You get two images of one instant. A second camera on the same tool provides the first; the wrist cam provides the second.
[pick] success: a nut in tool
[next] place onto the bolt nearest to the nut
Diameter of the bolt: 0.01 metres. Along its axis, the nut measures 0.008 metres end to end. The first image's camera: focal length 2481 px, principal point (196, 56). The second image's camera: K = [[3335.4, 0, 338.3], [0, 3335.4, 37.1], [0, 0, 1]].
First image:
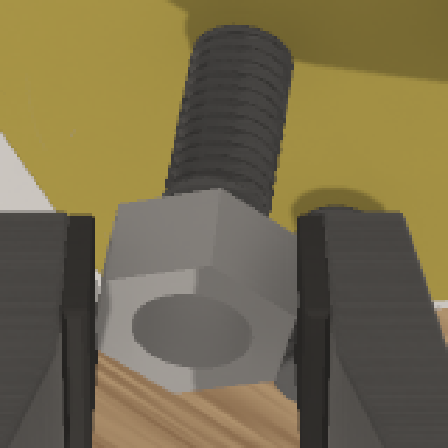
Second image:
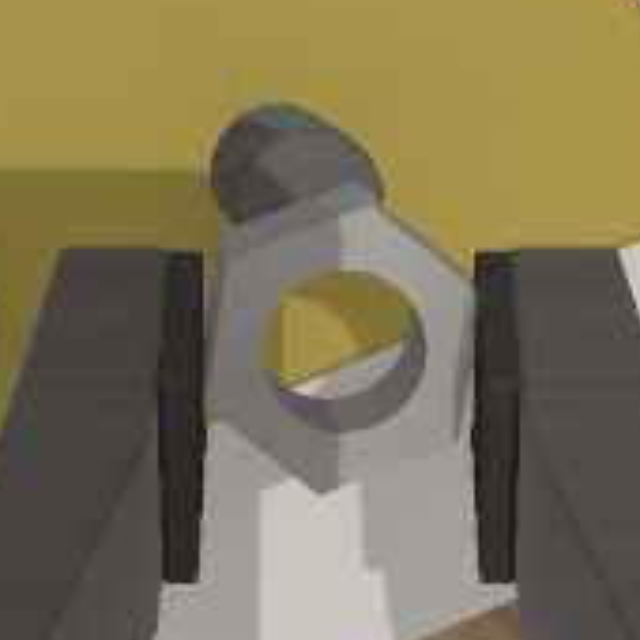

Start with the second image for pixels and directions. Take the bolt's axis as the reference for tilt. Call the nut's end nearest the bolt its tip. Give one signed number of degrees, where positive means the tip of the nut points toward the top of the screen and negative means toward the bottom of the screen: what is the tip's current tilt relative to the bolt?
4

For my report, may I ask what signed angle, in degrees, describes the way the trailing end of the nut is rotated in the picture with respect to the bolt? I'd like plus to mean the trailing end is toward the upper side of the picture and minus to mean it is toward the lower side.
-4°

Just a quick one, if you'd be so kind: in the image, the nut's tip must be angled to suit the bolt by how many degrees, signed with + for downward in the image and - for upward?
+4°

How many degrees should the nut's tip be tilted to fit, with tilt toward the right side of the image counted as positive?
-2°

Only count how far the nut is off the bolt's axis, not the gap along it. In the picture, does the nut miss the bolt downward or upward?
It misses downward in the picture.
